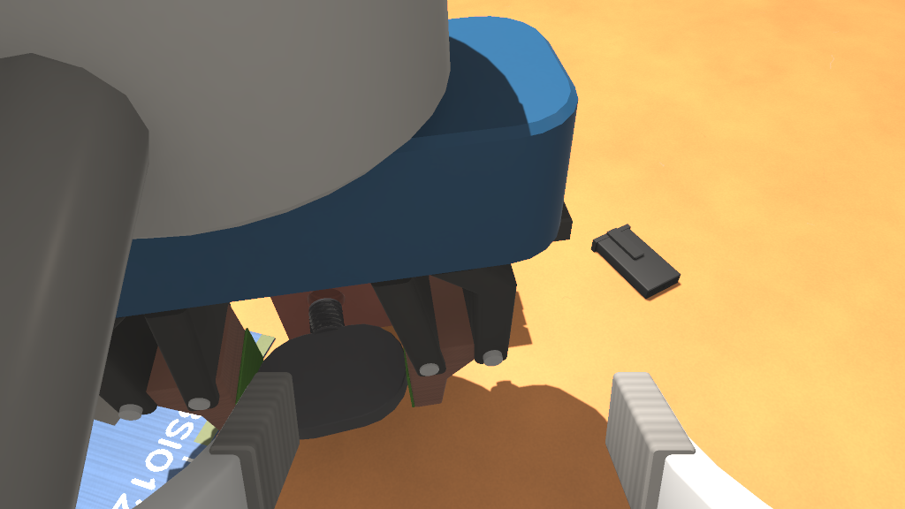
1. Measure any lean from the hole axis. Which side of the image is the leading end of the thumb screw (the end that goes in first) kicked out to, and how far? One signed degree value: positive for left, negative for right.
5°
